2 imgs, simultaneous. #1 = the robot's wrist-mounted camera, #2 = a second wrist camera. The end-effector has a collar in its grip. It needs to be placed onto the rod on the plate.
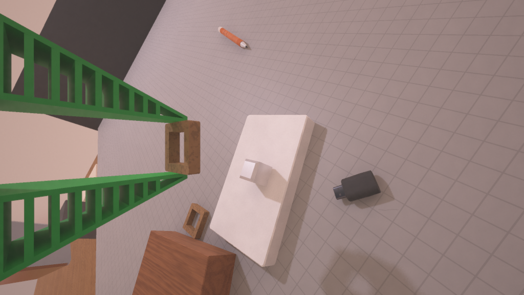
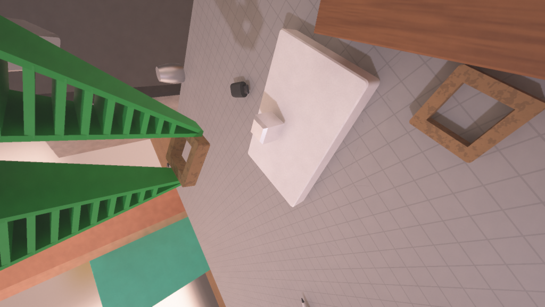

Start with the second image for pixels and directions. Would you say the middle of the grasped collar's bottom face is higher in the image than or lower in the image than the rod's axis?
lower
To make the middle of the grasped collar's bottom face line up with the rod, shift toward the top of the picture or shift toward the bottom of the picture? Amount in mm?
up, 3 mm
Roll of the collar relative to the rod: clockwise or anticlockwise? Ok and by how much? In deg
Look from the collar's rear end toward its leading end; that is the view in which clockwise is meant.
anticlockwise, 7°
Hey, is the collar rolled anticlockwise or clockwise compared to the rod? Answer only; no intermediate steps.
anticlockwise
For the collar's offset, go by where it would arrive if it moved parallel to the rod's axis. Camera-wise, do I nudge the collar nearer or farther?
farther
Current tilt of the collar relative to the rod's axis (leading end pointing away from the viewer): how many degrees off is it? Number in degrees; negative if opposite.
12
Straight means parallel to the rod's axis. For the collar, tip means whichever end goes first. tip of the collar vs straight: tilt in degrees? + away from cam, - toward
+12°
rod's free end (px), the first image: (247, 169)
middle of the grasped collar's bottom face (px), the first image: (187, 147)
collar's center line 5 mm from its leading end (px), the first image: (179, 147)
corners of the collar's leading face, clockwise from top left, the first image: (176, 124), (200, 121), (200, 173), (176, 170)
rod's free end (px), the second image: (256, 130)
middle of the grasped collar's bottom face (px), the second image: (191, 151)
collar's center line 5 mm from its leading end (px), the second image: (183, 151)
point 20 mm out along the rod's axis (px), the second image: (232, 136)
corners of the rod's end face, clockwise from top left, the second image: (253, 119), (263, 128), (259, 141), (250, 131)
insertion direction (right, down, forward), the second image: [0.76, -0.27, 0.59]
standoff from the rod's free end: 48 mm
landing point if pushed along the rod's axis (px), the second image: (259, 133)
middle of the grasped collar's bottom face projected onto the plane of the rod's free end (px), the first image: (244, 168)
